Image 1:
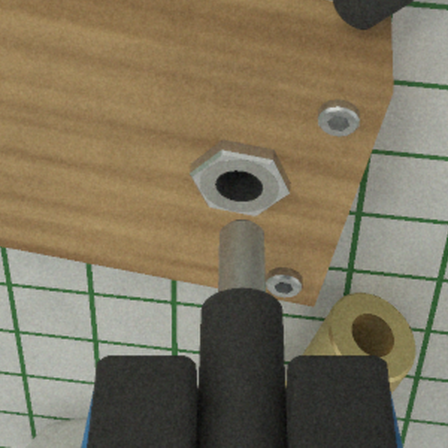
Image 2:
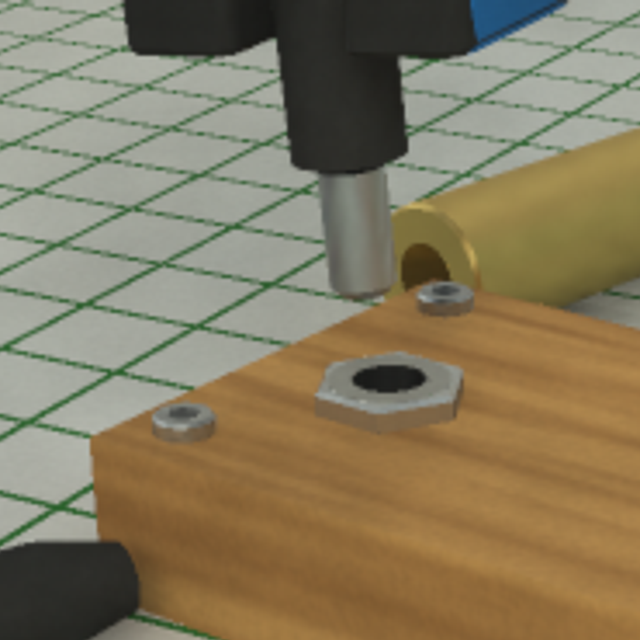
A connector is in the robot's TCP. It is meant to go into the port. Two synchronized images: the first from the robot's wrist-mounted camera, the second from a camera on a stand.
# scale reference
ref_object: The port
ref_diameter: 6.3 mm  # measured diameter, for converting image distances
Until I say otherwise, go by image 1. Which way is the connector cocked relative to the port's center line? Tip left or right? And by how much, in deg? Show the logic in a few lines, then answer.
Tip at [241, 229]
20 mm back along its center line: [241, 389]
If it were straight, that would be at [223, 387]
The difference has a component of 18.9 px right
At about 9.39 px/mm, that's 18.9 / 9.39 = 2.0 mm
Its tail end leans asin(2.0 / 20) = 6° that way, so its tip points left
=> 6° left
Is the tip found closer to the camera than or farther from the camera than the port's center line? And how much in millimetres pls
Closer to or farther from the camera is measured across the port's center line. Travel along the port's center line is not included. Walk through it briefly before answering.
Image 1: tip at [241, 229], port at [239, 186]
Image 2: tip at [364, 293], port at [389, 378]
Let g be the gap along the axis, d the offset away from image 1's camera, and s the offset to the right in image 1
s ≈ 1.0 mm
In image 1 it looks 4.9 mm out along the axis: 0.78 g + 0.62 d = 4.9
In image 2 it looks -1.8 mm across the axis (right is positive): 0.55 d - 0.83 s = -1.8
Solving: g = 7.7 mm, d = -1.8 mm
=> 1.8 mm closer
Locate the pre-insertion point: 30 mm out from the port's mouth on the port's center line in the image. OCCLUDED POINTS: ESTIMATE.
[210, 416]
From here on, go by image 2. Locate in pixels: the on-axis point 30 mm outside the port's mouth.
[381, 7]
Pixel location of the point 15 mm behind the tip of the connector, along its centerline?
[344, 104]
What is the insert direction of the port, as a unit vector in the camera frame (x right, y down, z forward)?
[0.02, 0.85, 0.52]
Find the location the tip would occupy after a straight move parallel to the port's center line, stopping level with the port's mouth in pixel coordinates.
[367, 383]
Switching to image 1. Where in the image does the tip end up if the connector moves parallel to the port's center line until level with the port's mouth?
[247, 178]
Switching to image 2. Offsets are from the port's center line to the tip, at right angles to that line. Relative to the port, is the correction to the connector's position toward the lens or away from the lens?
Away from the lens
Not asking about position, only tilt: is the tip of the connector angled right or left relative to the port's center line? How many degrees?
5° right
